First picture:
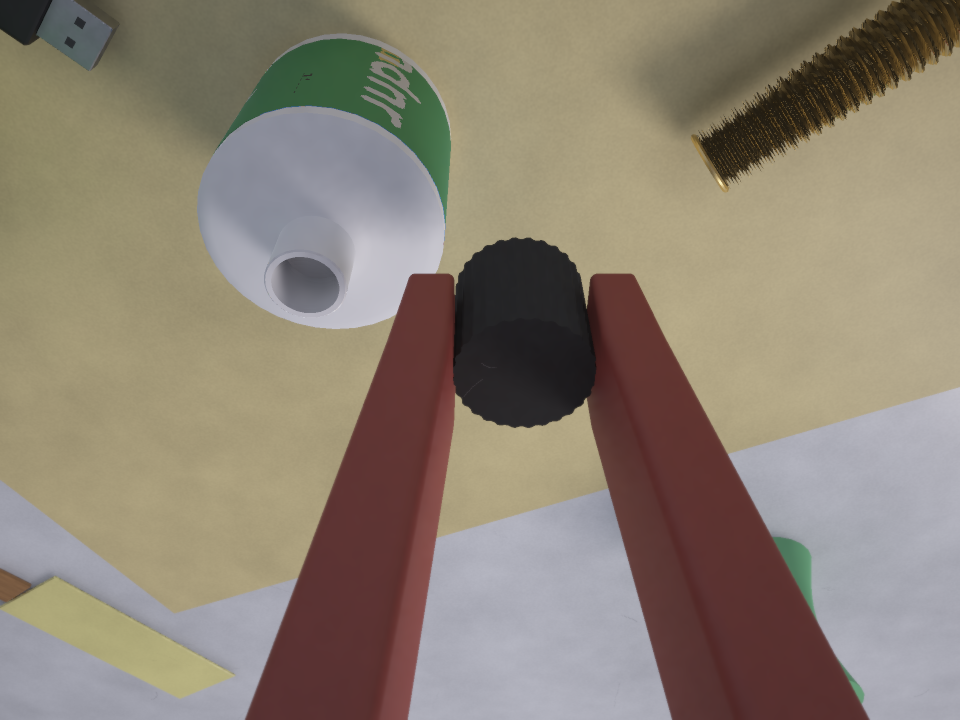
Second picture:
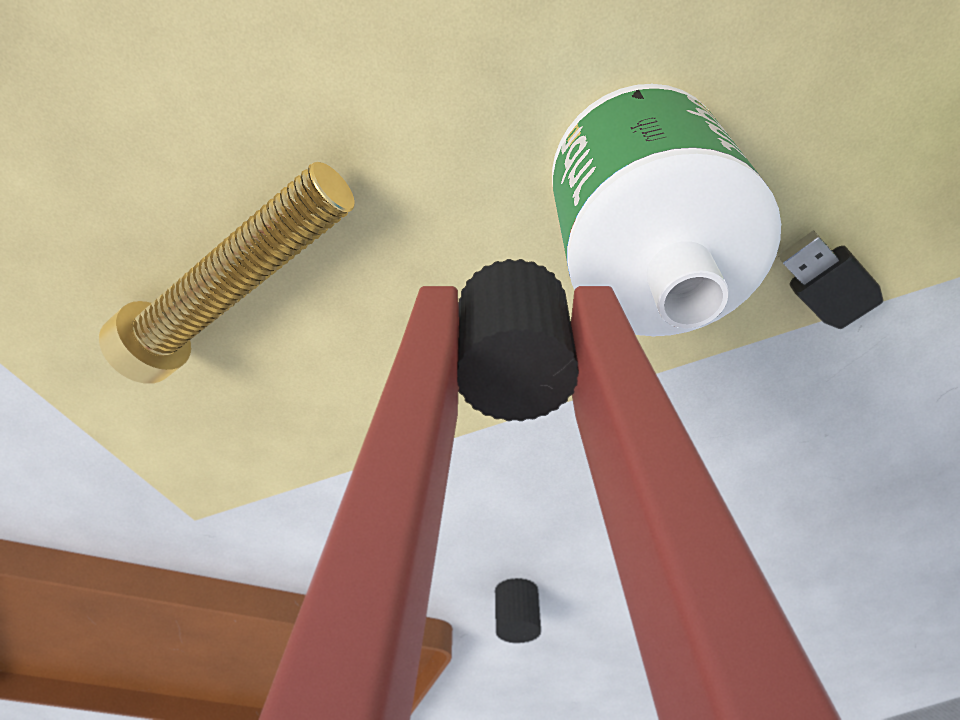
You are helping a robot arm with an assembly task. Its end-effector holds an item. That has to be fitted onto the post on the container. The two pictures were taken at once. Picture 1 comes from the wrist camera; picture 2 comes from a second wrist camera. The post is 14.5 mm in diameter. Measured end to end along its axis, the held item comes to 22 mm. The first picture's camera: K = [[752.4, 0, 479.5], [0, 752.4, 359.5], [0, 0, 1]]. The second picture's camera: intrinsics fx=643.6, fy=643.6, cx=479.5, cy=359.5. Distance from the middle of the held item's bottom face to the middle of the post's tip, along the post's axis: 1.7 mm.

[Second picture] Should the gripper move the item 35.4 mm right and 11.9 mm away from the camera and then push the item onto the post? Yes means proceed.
Yes. It's already straight, so go ahead.
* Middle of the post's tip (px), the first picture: (305, 285)
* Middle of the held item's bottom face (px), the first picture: (518, 292)
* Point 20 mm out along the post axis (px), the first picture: (282, 358)
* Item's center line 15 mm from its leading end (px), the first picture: (522, 346)
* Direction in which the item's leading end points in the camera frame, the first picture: [0.00, -0.64, 0.77]
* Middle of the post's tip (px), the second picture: (693, 301)
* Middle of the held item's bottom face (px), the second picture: (512, 305)
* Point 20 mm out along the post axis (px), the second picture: (721, 364)
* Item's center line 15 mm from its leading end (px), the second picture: (515, 352)
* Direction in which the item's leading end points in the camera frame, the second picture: [0.00, -0.65, 0.76]
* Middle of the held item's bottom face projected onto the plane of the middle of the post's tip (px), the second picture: (512, 300)
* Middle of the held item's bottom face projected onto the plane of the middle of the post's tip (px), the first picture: (518, 286)
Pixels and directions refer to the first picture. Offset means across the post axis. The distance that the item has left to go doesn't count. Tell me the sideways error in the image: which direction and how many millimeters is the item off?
Right, 36.9 mm
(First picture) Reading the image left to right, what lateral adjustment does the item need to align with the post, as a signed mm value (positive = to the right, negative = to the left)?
-36.9 mm
